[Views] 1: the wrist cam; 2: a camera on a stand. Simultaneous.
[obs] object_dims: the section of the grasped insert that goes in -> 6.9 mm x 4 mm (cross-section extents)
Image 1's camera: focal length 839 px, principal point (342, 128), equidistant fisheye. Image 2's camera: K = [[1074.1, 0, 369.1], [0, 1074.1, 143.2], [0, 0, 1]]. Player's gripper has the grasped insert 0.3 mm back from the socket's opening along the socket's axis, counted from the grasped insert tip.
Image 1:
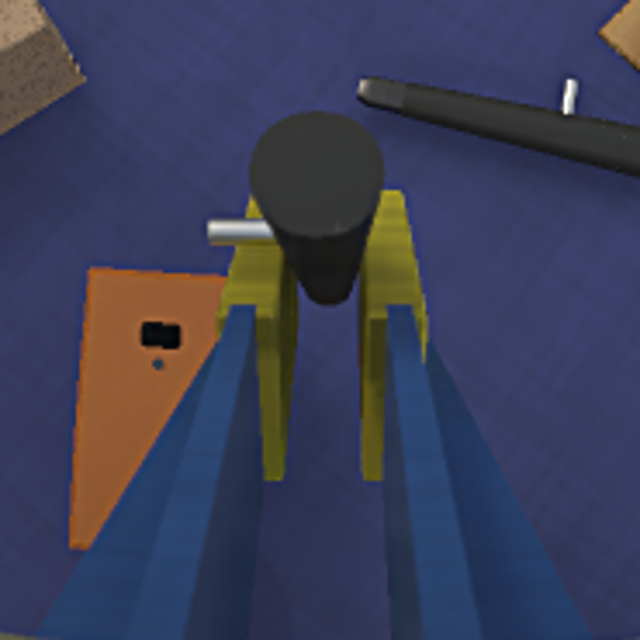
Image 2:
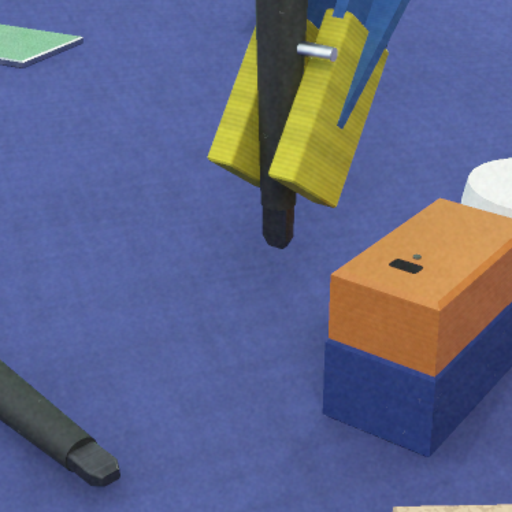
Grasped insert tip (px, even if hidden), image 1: (329, 292)
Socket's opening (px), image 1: (160, 335)
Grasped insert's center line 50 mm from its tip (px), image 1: (322, 228)
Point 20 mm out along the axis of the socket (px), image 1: (133, 322)
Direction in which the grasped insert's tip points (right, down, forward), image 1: [0.00, 0.34, 0.94]
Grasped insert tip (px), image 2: (277, 245)
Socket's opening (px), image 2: (406, 266)
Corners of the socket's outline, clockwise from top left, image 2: (386, 265), (396, 257), (425, 266), (415, 274)
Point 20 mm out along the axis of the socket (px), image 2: (411, 184)
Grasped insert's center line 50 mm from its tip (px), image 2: (281, 34)
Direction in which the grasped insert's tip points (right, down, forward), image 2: [-0.05, 0.93, 0.36]
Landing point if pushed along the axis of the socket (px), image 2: (277, 246)
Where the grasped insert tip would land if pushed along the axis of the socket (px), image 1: (329, 292)
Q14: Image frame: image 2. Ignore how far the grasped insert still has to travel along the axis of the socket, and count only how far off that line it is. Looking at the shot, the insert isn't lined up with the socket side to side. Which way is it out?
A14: Left
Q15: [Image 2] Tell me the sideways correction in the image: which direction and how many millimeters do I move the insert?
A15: Right, 29.3 mm
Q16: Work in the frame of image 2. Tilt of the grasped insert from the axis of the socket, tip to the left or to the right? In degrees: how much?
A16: 0°
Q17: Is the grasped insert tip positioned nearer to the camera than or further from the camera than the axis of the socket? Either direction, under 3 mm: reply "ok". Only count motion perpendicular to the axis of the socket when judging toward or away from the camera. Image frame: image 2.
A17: Further
